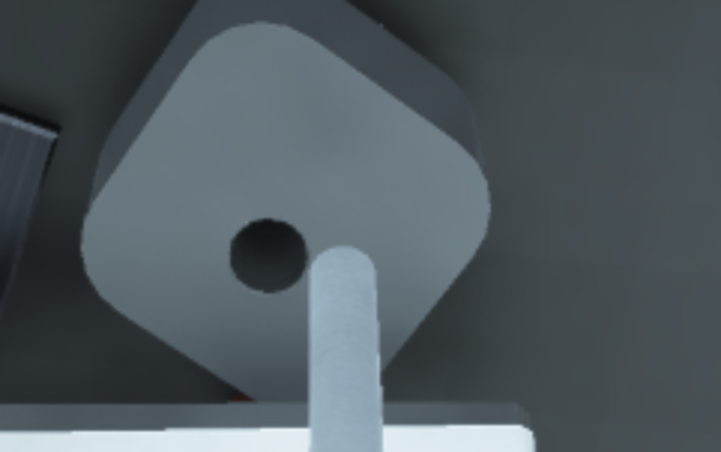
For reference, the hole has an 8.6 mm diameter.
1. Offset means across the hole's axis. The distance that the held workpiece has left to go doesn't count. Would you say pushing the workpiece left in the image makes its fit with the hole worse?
No
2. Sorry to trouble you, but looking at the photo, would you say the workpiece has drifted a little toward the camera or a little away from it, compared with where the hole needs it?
toward
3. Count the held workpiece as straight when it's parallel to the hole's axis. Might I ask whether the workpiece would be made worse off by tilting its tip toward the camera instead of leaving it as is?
Yes
